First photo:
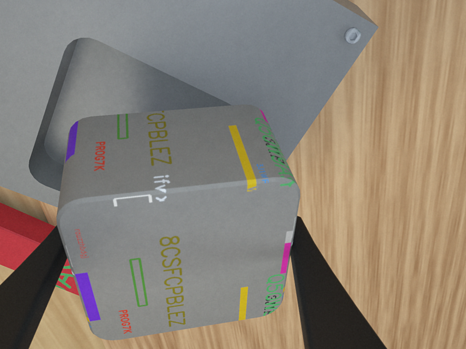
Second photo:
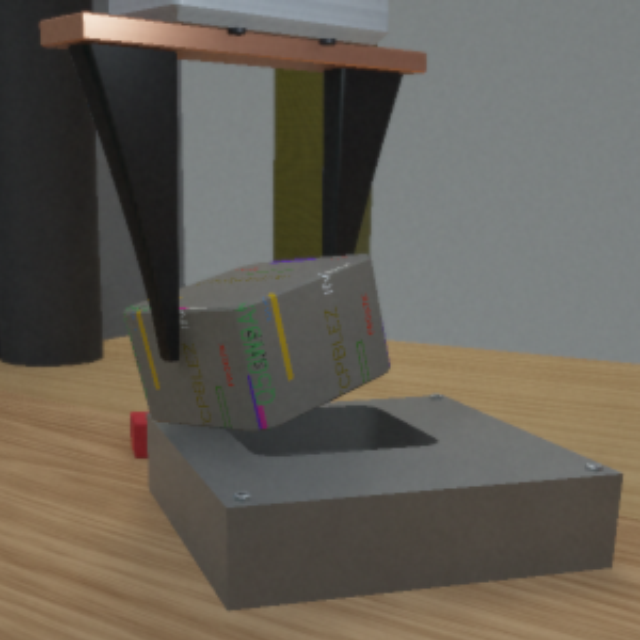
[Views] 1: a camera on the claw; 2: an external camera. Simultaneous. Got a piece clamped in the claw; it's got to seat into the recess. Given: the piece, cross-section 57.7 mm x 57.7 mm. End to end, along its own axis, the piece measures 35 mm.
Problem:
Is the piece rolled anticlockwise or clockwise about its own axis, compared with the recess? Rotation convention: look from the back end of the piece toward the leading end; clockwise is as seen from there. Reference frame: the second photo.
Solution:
anticlockwise
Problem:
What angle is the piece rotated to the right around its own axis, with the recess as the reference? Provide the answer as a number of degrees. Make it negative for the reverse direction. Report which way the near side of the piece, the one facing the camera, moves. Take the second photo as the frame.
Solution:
26.6
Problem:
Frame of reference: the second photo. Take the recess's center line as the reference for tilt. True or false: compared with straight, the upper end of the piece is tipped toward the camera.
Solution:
True
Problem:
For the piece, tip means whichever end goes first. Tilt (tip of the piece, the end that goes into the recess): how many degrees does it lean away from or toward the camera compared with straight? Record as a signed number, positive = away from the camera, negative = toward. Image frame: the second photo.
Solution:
3.7°
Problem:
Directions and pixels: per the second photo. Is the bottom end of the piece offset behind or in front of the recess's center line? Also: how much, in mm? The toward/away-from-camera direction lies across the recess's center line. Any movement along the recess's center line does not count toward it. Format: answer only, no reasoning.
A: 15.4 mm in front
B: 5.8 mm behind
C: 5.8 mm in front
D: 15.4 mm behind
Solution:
C
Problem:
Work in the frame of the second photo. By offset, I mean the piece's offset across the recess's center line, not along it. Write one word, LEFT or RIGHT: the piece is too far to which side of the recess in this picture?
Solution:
LEFT
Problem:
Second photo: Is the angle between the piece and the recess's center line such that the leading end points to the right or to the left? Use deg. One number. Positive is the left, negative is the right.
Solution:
-12.5
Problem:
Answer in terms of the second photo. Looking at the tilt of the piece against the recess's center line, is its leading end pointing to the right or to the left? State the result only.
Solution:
right
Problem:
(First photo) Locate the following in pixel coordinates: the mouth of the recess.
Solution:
(131, 146)
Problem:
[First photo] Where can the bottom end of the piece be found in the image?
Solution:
(174, 185)
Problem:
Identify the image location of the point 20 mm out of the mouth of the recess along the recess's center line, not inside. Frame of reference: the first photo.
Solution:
(119, 179)
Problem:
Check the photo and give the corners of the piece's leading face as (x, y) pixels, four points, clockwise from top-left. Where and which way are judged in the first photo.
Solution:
(67, 119), (264, 103), (253, 233), (99, 253)
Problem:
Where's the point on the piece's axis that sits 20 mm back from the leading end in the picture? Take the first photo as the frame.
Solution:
(181, 229)
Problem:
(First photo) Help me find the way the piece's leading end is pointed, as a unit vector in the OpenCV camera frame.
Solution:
[-0.20, -0.63, 0.75]
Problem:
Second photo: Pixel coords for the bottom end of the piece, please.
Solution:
(269, 394)
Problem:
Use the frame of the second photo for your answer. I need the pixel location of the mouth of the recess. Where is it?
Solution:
(320, 428)
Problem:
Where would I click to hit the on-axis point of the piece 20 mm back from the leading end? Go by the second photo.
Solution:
(255, 331)
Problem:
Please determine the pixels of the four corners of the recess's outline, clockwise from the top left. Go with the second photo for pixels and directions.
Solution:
(208, 414), (371, 404), (447, 444), (257, 458)
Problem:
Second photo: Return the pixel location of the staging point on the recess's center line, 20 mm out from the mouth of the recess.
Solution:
(322, 365)
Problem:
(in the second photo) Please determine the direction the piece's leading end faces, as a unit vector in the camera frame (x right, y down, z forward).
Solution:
[0.22, 0.91, 0.35]
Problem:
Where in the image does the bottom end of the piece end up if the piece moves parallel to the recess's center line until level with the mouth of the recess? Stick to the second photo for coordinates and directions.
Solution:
(269, 432)
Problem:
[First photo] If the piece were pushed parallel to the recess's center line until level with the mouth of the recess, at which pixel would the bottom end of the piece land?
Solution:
(178, 165)
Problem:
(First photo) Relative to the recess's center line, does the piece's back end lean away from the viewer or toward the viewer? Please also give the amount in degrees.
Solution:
2.6° away
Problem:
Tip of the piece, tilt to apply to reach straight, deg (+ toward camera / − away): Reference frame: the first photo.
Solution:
-2.6°
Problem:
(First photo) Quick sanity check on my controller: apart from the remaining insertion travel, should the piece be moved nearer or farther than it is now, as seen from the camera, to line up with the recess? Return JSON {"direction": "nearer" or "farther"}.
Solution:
{"direction": "nearer"}
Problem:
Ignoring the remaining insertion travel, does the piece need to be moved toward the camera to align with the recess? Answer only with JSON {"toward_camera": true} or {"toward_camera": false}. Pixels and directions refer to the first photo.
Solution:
{"toward_camera": true}
